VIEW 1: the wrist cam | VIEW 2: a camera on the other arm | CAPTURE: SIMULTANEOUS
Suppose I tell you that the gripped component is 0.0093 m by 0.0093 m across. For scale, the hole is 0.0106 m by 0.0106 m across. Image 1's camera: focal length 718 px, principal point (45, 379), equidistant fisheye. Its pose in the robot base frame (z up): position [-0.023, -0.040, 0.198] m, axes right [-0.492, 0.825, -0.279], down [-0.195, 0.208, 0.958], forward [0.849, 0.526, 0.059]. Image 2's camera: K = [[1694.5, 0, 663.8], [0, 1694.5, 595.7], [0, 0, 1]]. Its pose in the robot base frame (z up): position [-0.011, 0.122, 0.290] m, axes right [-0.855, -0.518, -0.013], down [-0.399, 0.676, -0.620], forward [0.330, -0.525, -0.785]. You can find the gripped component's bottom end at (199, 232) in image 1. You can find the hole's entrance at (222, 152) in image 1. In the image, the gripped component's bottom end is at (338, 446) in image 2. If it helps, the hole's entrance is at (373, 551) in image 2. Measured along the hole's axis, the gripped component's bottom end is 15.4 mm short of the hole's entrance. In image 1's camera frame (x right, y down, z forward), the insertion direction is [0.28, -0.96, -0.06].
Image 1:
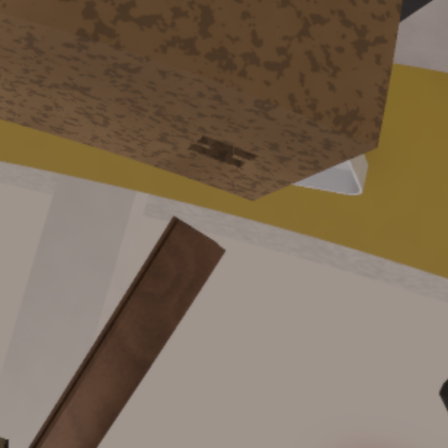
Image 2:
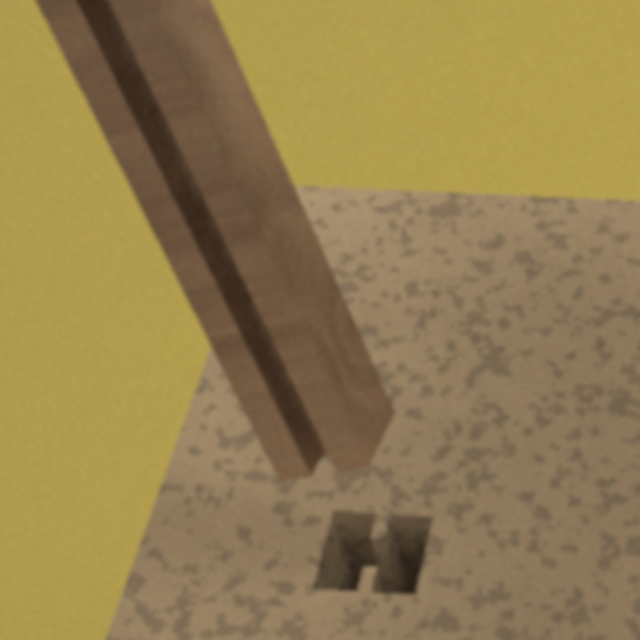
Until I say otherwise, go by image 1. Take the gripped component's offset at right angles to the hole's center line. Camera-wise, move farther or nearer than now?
Nearer
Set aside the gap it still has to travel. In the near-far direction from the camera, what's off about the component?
It's too far from the camera.
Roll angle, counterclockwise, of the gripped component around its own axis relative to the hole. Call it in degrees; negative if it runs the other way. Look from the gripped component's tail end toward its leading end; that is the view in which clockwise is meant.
-1.8
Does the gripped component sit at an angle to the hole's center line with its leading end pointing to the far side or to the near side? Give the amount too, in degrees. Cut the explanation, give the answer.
13.6 degrees to the near side
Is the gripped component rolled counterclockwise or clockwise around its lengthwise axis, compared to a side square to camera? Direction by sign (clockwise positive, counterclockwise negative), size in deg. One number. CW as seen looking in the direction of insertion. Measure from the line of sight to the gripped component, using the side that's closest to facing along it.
14.5
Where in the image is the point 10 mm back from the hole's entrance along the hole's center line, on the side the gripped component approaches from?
(208, 203)
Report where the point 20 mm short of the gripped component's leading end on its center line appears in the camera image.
(141, 323)
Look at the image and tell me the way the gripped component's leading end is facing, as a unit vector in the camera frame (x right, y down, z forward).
[0.50, -0.81, -0.32]
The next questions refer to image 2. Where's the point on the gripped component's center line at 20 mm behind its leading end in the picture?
(250, 262)
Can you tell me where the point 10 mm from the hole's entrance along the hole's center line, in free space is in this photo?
(358, 485)
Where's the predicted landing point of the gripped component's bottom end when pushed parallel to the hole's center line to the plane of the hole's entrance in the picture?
(363, 550)
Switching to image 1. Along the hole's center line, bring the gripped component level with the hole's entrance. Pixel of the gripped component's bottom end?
(220, 153)
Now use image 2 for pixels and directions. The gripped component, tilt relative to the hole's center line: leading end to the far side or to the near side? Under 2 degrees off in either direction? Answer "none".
Near side
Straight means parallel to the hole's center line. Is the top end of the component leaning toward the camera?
No
